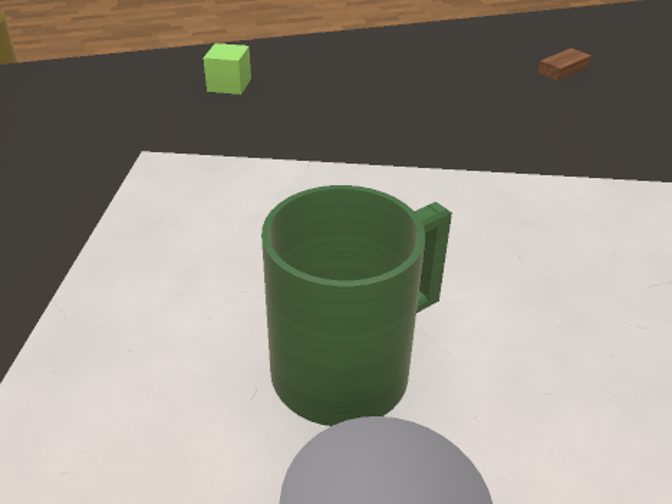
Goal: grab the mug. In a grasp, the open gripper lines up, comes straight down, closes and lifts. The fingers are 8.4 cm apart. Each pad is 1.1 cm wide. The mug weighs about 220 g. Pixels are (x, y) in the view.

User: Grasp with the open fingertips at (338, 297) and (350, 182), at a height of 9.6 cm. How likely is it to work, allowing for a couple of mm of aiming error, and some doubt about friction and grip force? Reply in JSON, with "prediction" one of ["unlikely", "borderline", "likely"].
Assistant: {"prediction": "borderline"}
